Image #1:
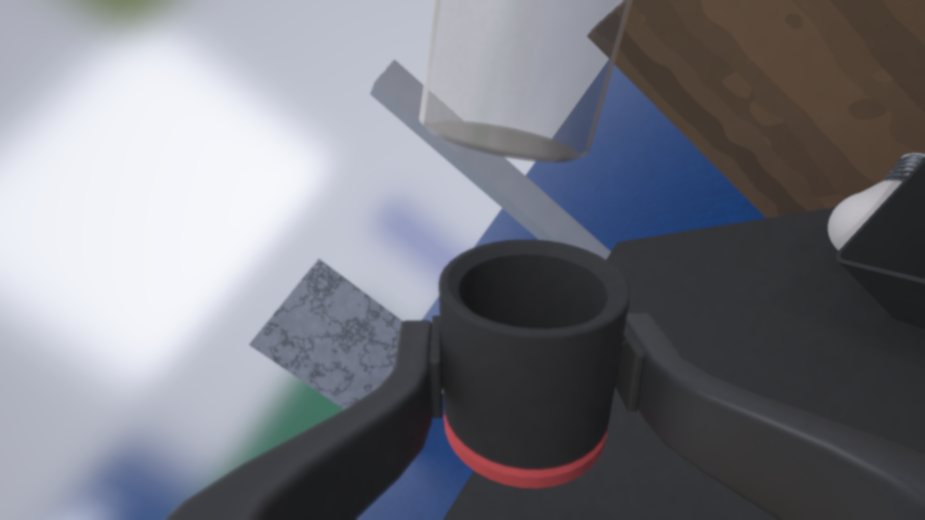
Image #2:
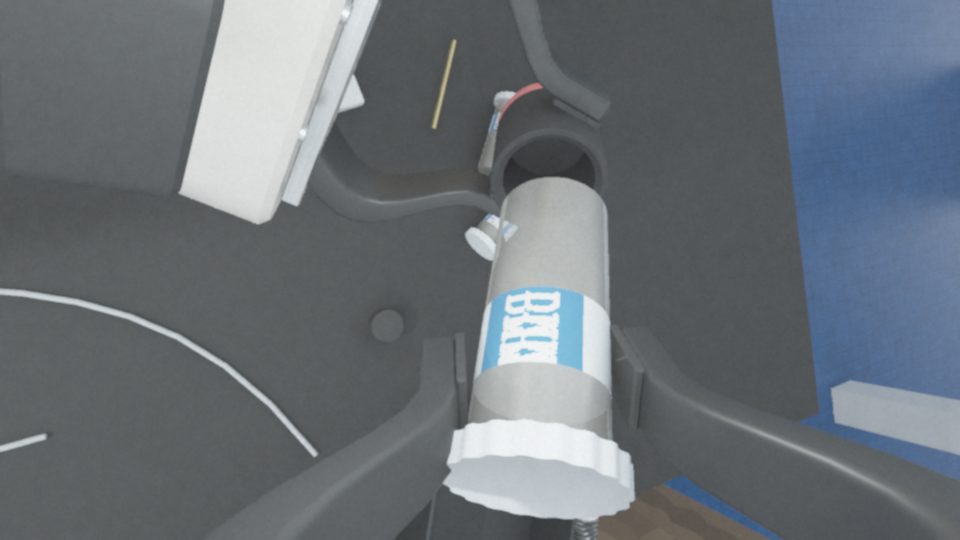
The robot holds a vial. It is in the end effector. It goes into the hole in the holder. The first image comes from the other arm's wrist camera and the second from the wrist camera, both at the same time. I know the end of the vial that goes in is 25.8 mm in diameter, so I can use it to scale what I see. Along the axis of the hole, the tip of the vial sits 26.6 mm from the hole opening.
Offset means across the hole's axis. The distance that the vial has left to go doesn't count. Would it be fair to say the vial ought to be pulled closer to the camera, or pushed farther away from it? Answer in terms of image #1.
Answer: pushed
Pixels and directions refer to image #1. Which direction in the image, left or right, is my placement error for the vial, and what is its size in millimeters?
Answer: Left, 6 mm
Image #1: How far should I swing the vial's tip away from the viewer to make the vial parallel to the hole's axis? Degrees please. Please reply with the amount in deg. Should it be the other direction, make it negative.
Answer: +4
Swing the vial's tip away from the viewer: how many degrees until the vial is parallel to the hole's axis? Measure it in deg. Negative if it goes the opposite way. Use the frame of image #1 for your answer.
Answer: +4
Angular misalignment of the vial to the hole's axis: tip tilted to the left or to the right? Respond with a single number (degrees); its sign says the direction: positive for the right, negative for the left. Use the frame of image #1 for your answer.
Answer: -10
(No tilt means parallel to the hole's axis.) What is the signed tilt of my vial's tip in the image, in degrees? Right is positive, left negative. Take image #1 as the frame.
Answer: -10°
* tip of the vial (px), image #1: x=503, y=139
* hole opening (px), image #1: x=532, y=278
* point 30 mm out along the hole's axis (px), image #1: x=542, y=111
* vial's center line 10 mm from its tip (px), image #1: x=517, y=70
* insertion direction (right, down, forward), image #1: [0.02, 0.88, 0.47]
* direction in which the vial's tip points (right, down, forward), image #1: [-0.17, 0.89, 0.42]
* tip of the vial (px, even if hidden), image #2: x=553, y=215
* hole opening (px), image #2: x=548, y=184
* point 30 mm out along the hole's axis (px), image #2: x=550, y=246
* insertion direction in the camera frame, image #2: [0.08, -0.65, 0.76]
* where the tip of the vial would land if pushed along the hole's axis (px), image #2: x=551, y=162
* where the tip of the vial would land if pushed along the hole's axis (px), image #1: x=499, y=289
